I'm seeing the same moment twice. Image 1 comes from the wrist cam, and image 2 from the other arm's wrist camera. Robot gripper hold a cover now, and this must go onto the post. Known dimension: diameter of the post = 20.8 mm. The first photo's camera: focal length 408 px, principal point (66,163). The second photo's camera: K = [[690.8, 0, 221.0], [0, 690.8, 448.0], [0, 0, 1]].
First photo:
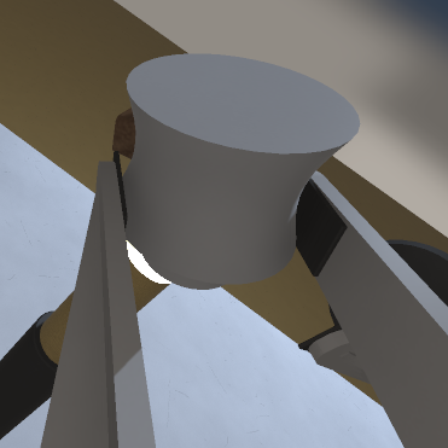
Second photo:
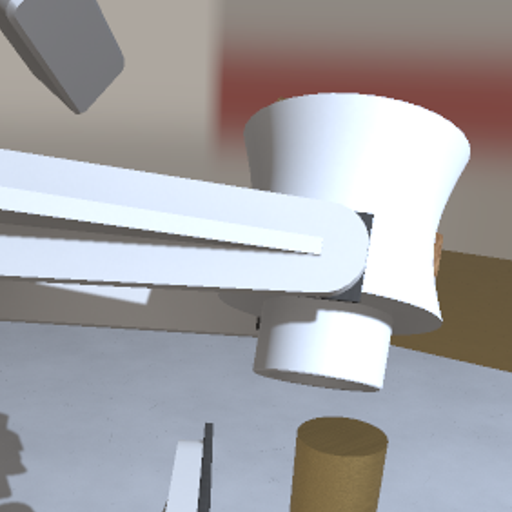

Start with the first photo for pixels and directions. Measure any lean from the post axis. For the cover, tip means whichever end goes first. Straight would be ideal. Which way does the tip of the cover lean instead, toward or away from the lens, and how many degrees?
Away from the lens, 17°
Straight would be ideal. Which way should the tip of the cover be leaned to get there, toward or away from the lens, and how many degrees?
Toward the lens, 17°
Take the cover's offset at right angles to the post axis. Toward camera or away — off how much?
3.8 mm toward the camera.
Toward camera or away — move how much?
3.8 mm away from the camera.
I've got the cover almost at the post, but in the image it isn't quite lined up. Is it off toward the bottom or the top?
bottom
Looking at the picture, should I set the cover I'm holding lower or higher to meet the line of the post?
higher
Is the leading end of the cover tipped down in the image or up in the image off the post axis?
down
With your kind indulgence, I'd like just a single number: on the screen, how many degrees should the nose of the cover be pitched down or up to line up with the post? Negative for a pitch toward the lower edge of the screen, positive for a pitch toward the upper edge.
+21°
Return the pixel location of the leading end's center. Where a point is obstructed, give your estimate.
(187,250)
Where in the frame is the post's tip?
(151,255)
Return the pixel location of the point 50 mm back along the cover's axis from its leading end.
(234,96)
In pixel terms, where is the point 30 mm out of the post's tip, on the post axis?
(213,194)
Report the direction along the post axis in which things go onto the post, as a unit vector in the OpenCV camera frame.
[-0.48, 0.69, 0.53]
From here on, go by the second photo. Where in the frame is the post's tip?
(342,435)
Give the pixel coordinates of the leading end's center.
(316,381)
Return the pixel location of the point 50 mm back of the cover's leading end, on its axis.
(352,154)
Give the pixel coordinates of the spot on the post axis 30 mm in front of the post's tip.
(358,307)
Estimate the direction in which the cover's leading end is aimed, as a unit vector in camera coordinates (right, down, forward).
[-0.16, 0.99, 0.02]
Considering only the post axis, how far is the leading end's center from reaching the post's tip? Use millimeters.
13.4 mm
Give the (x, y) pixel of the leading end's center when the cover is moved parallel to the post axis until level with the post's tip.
(310,436)
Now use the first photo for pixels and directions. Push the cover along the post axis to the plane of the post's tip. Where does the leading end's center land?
(160,275)
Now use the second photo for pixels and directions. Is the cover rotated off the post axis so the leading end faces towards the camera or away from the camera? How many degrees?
towards, 27 deg
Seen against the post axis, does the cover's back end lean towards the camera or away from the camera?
away
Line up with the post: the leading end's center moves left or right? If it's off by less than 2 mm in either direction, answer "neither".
right
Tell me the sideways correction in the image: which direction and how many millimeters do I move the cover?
Right, 7.1 mm
